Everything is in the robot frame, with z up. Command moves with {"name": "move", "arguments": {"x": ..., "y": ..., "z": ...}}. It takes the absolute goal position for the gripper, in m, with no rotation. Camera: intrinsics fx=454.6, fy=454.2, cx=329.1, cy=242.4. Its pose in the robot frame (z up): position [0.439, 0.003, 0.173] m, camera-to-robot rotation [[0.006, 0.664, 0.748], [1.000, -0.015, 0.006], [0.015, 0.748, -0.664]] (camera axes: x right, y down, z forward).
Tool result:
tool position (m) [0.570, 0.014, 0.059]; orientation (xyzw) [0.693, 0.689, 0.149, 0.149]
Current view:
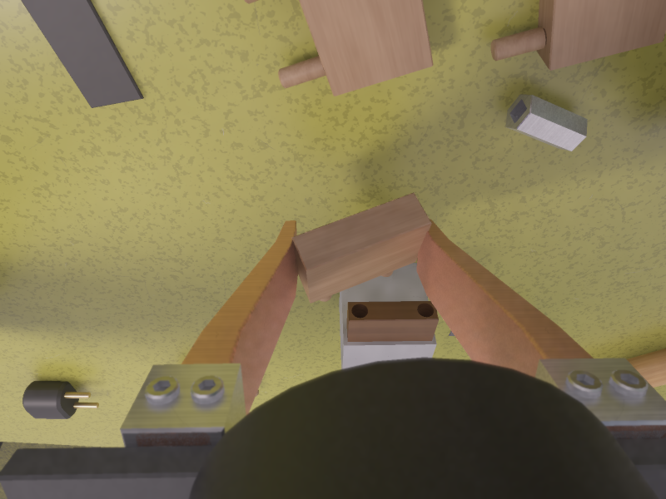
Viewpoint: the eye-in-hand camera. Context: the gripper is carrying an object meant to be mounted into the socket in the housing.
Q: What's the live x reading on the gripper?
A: 0.570
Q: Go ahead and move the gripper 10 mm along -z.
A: {"name": "move", "arguments": {"x": 0.570, "y": 0.014, "z": 0.049}}
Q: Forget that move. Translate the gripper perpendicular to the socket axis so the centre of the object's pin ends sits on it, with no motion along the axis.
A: {"name": "move", "arguments": {"x": 0.570, "y": 0.031, "z": 0.066}}
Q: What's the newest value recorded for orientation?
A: [0.693, 0.689, 0.149, 0.149]
